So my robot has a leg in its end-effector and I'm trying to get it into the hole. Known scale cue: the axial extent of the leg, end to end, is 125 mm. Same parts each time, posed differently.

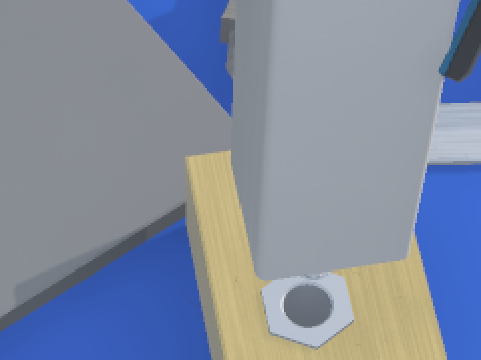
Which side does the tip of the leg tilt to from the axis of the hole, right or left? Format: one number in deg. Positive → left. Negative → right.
0
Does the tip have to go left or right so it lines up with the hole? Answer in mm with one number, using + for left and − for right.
0.0
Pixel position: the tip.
[312, 260]
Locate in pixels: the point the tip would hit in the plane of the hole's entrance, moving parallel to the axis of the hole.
[307, 304]
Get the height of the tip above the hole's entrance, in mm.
18.9 mm

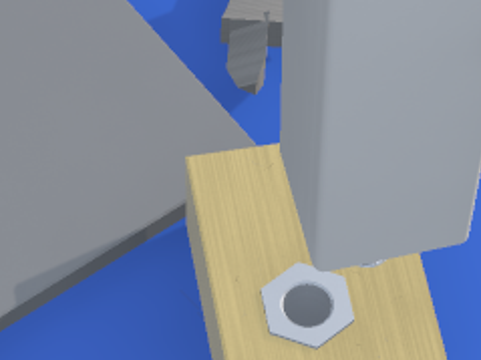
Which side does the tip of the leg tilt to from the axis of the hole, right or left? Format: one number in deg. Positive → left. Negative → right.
-2
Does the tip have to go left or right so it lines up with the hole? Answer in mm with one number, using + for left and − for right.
10.8
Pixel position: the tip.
[366, 248]
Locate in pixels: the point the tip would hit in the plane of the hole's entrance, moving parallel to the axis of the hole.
[357, 307]
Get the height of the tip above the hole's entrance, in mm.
25.0 mm
